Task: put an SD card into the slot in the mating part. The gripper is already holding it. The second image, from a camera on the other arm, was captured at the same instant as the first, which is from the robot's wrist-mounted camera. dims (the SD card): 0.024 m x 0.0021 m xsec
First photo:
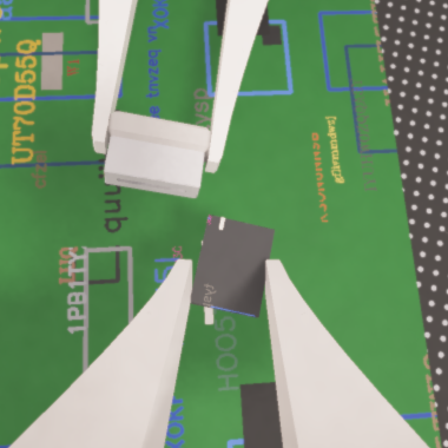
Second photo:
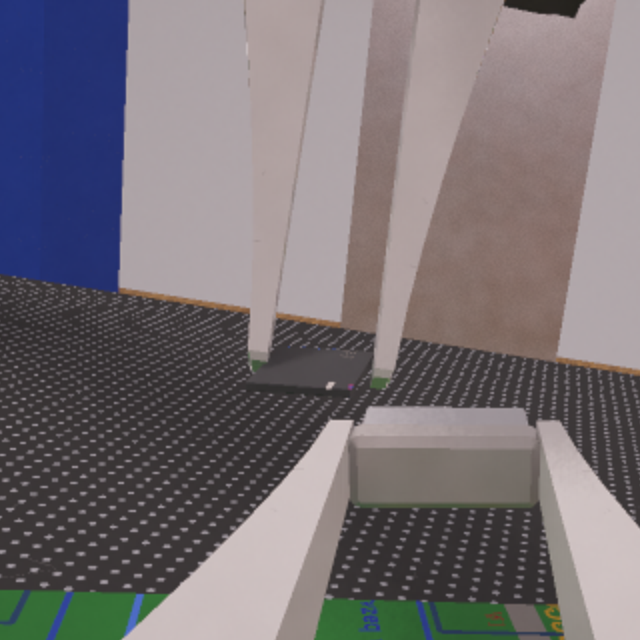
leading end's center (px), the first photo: (241, 222)
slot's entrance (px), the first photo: (151, 185)
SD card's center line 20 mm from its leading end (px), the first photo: (230, 276)
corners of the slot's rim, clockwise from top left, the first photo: (117, 178), (185, 189), (185, 192), (117, 181)
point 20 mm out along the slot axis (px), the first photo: (143, 237)
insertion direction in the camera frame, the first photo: [0.10, -0.95, 0.30]
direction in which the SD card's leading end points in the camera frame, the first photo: [0.18, -0.93, 0.32]
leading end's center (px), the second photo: (298, 390)
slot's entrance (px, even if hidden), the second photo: (446, 433)
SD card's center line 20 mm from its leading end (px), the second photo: (318, 365)
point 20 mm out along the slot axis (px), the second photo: (447, 404)
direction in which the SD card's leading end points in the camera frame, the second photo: [-0.06, 0.31, -0.95]
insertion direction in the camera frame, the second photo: [0.02, 0.31, -0.95]
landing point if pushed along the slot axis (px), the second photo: (290, 405)
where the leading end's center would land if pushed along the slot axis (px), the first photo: (244, 194)

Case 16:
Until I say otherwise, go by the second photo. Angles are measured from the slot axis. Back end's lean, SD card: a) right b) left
a

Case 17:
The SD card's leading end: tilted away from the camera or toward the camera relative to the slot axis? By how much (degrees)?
away, 1.4°

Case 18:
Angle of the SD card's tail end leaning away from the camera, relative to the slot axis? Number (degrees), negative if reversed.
-1.4

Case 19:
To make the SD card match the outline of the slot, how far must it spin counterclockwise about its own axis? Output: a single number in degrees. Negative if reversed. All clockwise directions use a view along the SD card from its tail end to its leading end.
-2.2

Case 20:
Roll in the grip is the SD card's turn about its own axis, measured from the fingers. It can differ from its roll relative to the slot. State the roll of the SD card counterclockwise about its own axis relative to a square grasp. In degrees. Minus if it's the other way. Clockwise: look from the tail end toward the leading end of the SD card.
-7.7
